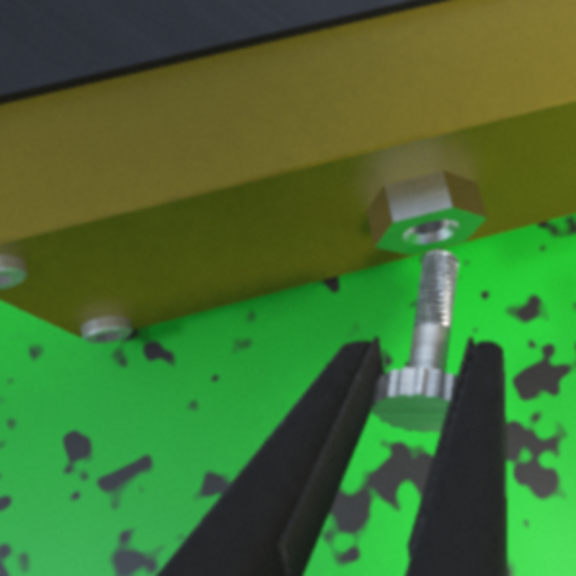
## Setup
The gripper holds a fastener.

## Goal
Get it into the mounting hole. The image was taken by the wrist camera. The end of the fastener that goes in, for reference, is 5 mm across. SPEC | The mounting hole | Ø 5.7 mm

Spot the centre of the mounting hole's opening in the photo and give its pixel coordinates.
[431, 232]

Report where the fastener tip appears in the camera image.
[441, 259]

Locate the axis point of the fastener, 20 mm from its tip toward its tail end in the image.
[423, 393]

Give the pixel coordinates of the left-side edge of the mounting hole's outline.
[410, 237]

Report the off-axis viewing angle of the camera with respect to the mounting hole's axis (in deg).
68 degrees

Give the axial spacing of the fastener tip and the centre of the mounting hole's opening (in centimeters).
0.4 cm

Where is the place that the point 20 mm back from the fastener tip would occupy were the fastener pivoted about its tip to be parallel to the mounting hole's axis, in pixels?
[476, 399]

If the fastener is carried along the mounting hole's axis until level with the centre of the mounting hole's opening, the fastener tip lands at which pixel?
[433, 230]

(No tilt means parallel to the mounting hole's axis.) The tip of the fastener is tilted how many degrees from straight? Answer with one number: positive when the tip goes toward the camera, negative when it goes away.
-14°

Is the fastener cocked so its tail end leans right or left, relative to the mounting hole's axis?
left

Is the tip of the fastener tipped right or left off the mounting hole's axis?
right

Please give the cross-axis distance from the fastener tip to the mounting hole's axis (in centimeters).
0.1 cm

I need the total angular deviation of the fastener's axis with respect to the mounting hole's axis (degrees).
22 degrees
